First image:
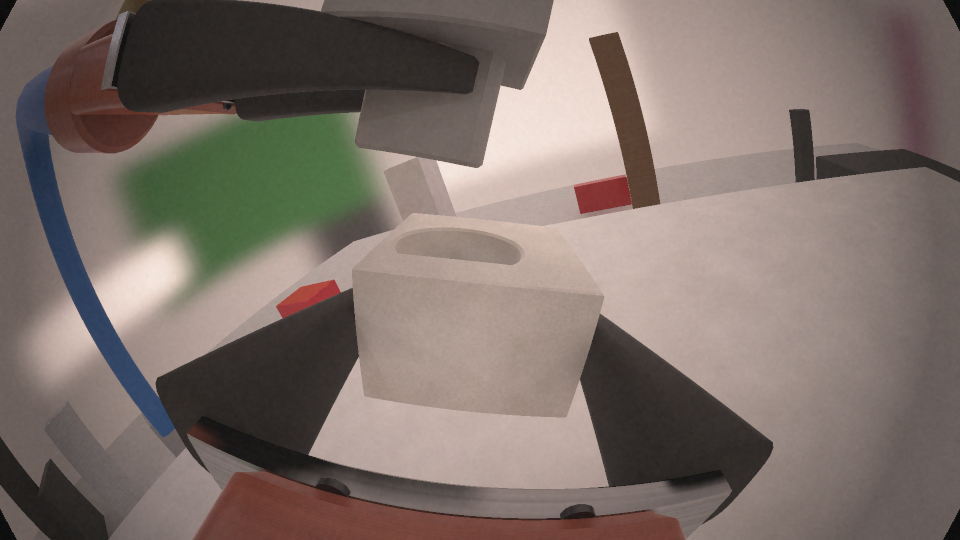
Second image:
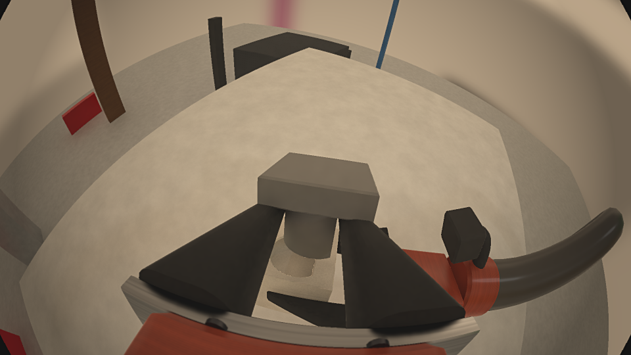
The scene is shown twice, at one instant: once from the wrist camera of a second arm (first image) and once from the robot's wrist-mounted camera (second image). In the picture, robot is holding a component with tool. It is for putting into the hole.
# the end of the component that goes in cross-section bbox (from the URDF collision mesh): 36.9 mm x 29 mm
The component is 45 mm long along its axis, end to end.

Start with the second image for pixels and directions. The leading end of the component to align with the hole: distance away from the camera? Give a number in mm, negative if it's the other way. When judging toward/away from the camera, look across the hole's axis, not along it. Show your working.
The second image: leading end at (314, 240), hole at (298, 254)
The first image: leading end at (417, 156), hole at (458, 244)
Let g be the gap along the axis, d the offset away from the second image's camera, and s the offset to the right in the second image
s ≈ 8.8 mm
In the second image it looks 9.6 mm out along the axis: 0.7 g + 0.72 d - 0.03 s = 9.6
In the first image it looks -13.7 mm across the axis (right is positive): 1.0 d - 0.02 s = -13.7
Solving: g = 28.0 mm, d = -13.5 mm
So: 13.5
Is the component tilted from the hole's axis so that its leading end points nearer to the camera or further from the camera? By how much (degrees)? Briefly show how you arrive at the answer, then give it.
If it were straight, the component would be seen about 48° from end-on
It's seen about 55° from end-on
Its rear end leans 55 - 48 = 7° further from the camera, so its leading end points nearer to the camera
So: 7° nearer
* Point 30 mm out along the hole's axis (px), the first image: (466, 152)
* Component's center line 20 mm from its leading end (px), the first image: (432, 89)
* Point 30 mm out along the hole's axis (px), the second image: (303, 222)
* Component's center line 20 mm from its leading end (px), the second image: (318, 211)
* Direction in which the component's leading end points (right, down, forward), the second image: [-0.11, 0.94, 0.32]
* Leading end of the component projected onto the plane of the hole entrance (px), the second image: (307, 270)
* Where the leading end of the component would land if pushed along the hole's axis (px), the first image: (413, 250)
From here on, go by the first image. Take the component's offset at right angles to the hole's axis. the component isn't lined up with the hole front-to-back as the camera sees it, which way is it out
forward, toward the camera
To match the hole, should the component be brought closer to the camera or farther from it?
Farther
